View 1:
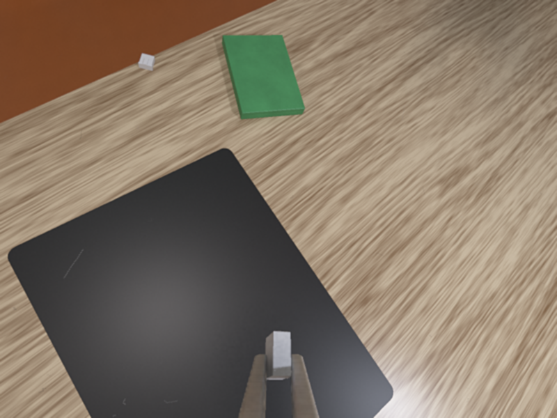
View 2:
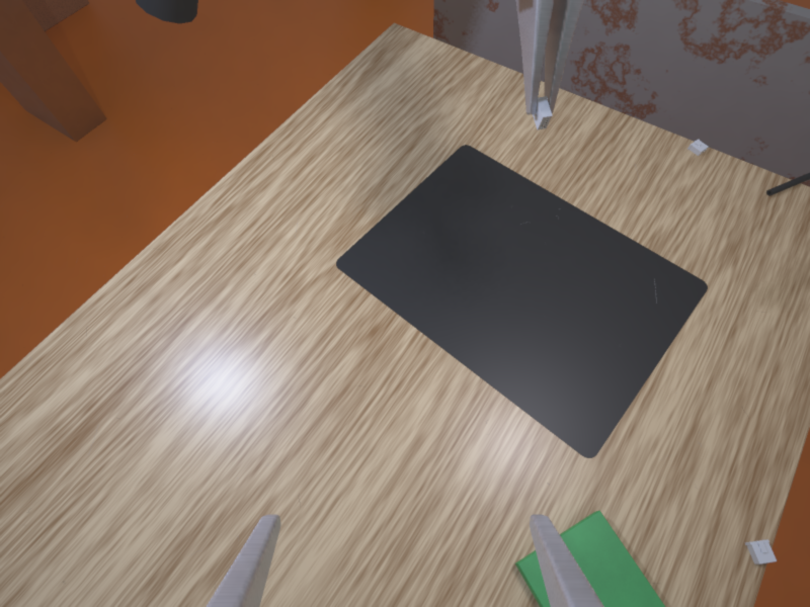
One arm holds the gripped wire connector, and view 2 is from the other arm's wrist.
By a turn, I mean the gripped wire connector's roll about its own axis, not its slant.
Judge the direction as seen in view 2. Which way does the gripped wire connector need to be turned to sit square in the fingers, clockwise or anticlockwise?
clockwise
